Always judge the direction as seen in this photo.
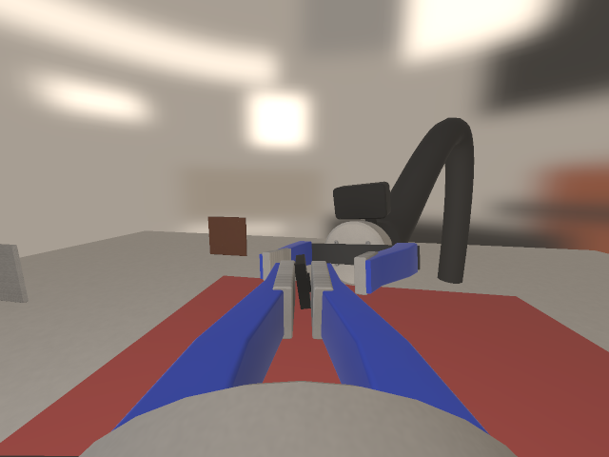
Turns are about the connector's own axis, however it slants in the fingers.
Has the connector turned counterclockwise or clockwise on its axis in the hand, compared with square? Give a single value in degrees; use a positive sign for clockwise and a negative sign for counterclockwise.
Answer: -8.3

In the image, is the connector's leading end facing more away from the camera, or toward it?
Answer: Away

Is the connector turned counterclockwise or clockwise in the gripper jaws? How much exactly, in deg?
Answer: Counterclockwise, 8.3°
